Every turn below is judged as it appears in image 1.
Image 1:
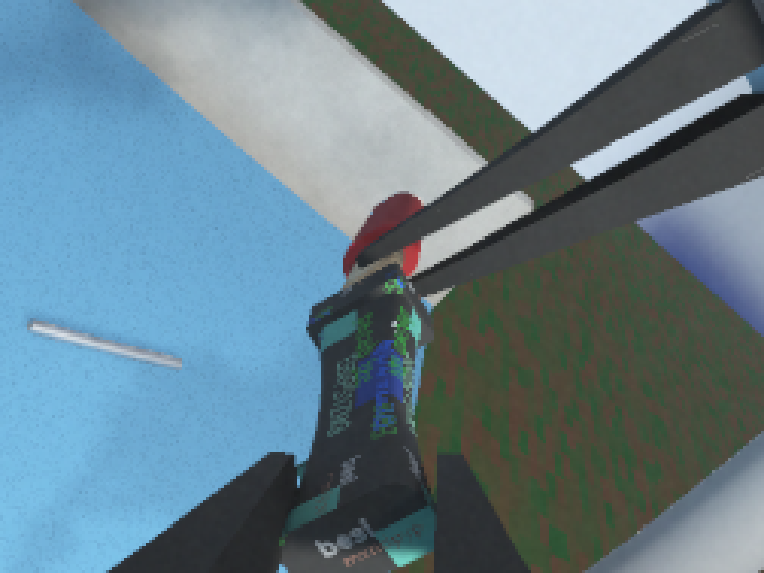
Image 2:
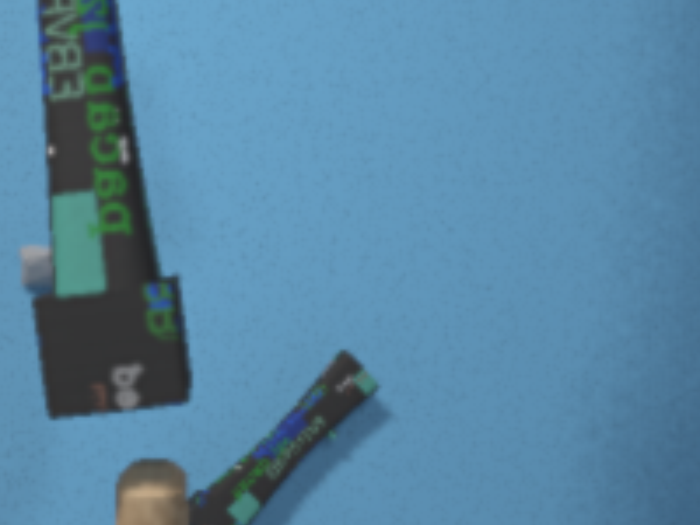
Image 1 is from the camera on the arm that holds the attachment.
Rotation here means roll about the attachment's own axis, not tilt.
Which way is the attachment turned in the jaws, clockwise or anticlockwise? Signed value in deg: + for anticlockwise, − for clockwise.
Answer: 29
